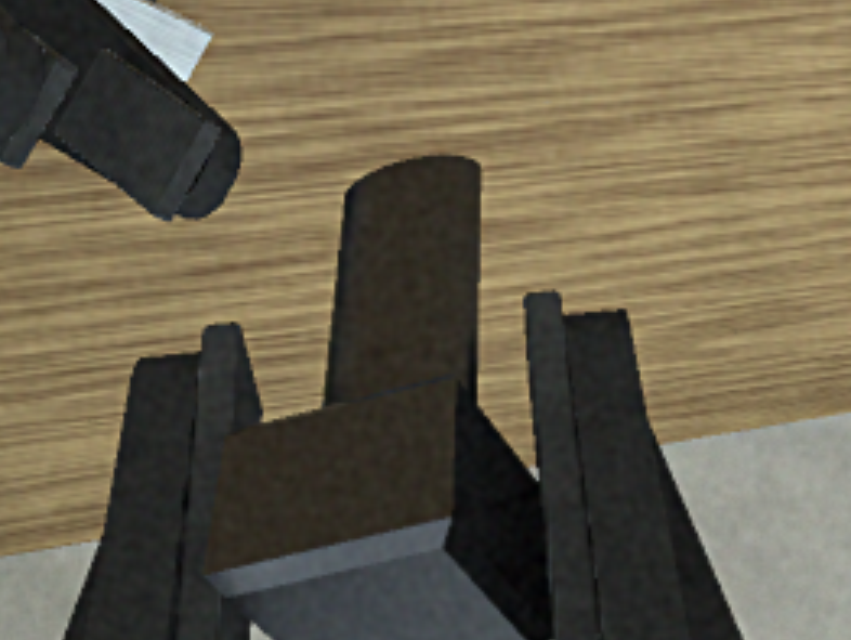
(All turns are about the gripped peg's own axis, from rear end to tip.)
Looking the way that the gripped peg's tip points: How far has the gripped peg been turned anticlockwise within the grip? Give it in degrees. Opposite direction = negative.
20.4
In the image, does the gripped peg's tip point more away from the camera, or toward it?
away
